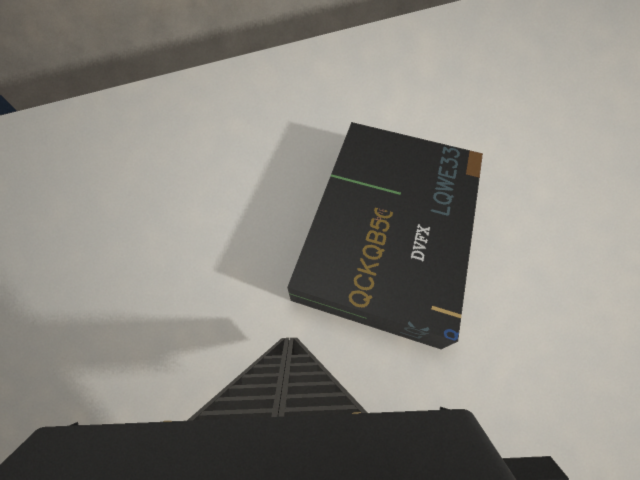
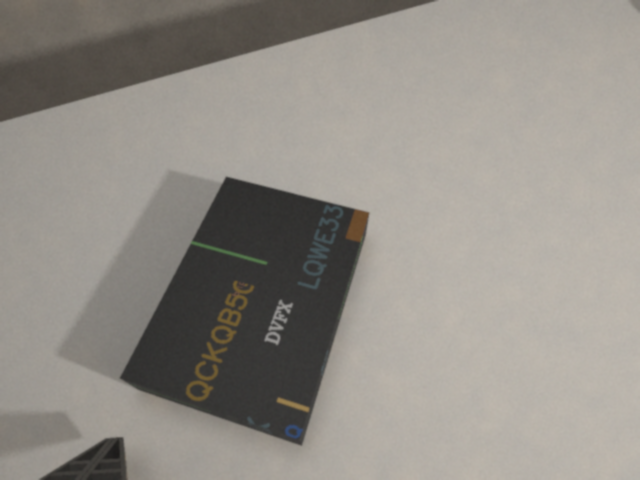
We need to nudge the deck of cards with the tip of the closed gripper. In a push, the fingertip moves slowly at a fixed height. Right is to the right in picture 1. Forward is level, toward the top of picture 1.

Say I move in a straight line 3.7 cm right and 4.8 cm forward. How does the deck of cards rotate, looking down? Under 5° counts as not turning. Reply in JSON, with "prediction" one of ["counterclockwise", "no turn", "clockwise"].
{"prediction": "no turn"}

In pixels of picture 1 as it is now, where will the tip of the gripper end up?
(377, 235)

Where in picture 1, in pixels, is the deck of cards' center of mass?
(391, 223)

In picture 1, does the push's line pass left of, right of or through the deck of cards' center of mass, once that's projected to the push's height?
Through it

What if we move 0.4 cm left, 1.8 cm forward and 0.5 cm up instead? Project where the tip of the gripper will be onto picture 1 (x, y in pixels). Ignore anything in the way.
(279, 296)

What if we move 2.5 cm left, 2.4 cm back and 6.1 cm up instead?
(123, 430)

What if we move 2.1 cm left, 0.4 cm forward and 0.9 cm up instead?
(229, 329)

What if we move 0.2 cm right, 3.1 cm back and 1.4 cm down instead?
(293, 437)
